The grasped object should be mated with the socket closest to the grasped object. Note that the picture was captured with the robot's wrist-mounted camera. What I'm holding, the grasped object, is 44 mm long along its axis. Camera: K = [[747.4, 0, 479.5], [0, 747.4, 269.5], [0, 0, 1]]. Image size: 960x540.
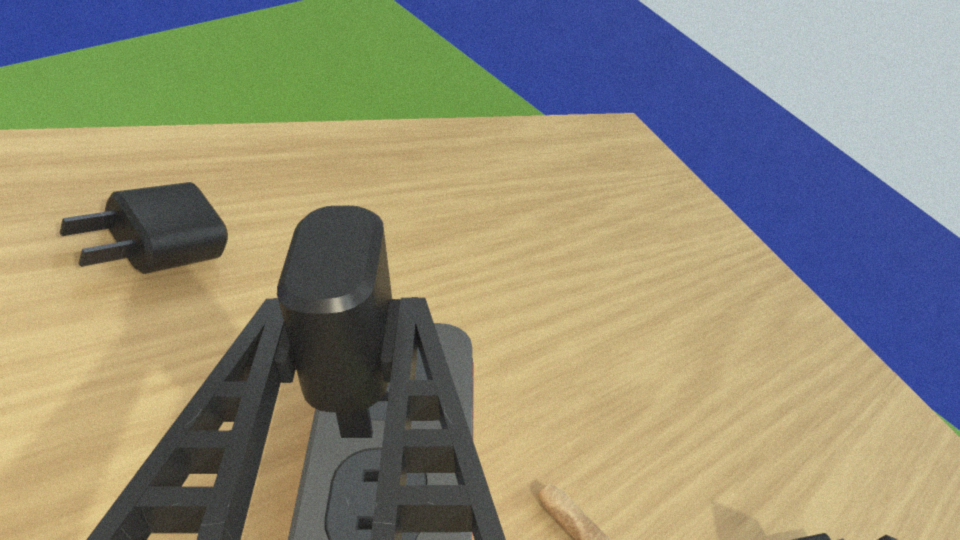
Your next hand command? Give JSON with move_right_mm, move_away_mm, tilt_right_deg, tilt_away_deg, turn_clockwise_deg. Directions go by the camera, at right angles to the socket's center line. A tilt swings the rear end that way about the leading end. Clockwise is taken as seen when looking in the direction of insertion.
{"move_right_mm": 0.0, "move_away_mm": 0.1, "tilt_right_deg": 0, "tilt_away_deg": 0, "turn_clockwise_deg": 0}
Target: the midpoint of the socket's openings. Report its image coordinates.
(377, 498)
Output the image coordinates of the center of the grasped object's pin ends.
(361, 411)
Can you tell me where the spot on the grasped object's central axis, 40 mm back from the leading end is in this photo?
(334, 266)
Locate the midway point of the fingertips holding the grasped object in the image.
(347, 309)
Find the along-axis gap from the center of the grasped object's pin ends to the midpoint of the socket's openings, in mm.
33.3 mm
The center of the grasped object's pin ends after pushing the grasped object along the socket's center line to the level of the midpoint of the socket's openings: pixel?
(377, 499)
